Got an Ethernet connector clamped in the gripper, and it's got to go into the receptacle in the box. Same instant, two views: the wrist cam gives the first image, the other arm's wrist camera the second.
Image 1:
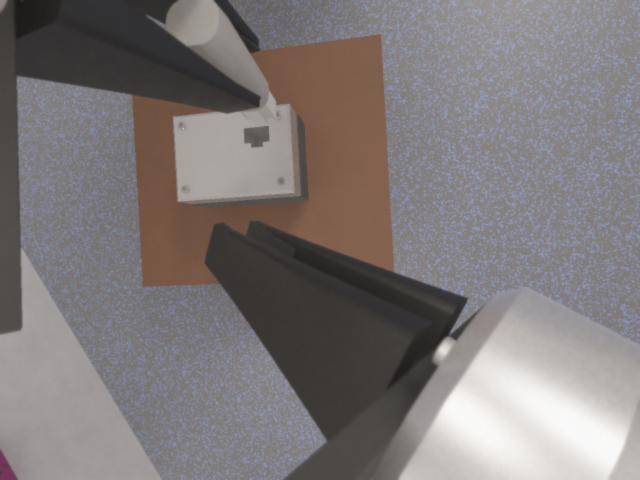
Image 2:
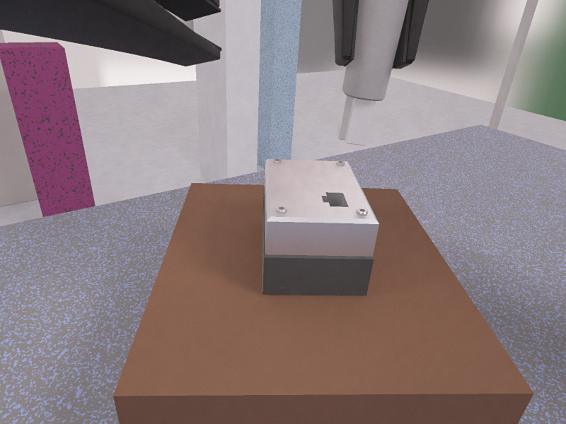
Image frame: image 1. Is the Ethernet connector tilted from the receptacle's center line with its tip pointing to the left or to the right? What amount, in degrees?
0.2° right

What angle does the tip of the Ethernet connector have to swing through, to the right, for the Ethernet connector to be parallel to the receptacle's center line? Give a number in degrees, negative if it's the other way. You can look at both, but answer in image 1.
-0.2

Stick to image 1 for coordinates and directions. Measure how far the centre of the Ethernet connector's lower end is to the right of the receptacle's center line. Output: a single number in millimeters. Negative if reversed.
12

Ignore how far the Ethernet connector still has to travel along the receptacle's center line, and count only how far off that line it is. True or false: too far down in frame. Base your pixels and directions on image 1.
False

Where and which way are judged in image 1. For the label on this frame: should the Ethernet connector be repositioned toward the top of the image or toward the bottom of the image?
Bottom

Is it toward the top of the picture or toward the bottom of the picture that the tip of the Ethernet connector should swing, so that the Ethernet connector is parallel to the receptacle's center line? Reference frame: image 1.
Up

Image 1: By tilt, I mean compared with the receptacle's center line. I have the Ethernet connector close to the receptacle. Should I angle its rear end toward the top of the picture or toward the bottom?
Bottom
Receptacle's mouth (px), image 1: (256, 134)
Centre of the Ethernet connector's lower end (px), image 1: (261, 111)
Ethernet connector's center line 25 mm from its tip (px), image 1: (237, 80)
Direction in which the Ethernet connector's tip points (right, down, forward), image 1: [0.15, 0.06, 0.99]
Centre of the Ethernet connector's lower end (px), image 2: (353, 139)
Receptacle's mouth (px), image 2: (336, 199)
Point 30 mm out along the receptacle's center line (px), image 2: (346, 127)
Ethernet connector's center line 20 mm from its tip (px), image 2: (365, 79)
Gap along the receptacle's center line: 30 mm
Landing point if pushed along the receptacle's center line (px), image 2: (342, 214)
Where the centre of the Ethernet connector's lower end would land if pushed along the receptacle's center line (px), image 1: (281, 132)
